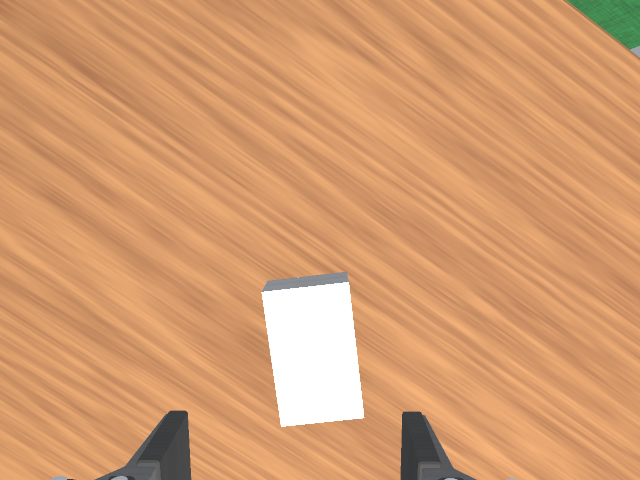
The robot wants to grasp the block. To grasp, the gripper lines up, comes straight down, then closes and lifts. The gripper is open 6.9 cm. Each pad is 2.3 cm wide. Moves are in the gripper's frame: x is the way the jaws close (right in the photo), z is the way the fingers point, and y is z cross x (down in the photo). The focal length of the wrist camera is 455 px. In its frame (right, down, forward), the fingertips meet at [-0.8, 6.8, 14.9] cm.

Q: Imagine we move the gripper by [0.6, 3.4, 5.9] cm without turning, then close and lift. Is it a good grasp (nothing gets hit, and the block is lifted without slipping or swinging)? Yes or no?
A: No

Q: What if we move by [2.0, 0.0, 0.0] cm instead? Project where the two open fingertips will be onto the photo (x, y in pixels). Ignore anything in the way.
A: [249, 447] and [461, 448]

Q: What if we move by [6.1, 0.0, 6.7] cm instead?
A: [360, 361] and [508, 361]
